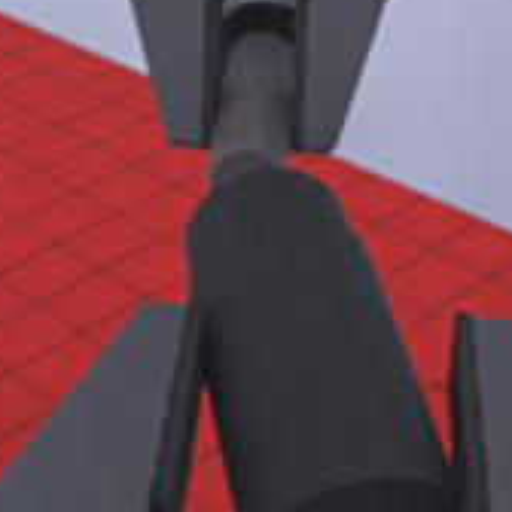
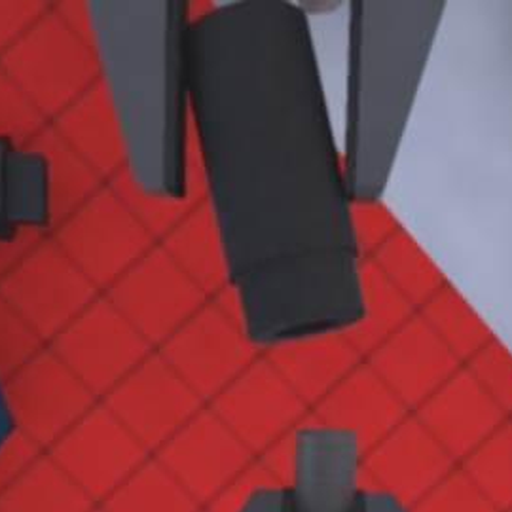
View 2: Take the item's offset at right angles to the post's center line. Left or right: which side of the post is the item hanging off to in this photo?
left
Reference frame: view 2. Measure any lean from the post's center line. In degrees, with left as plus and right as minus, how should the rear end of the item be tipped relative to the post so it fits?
-14.3°
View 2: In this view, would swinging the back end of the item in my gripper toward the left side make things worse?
Yes
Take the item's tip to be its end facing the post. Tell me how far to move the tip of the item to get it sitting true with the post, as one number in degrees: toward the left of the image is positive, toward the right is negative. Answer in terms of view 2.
14.3°
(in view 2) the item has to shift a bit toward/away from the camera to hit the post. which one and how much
away, 2 mm
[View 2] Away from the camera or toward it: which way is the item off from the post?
toward
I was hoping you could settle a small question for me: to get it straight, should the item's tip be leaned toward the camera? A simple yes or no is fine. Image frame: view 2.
No
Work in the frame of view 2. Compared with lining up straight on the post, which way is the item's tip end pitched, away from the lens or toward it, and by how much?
Toward the lens, 7.8°
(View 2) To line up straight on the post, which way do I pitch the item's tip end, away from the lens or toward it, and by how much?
Away from the lens, 7.8°
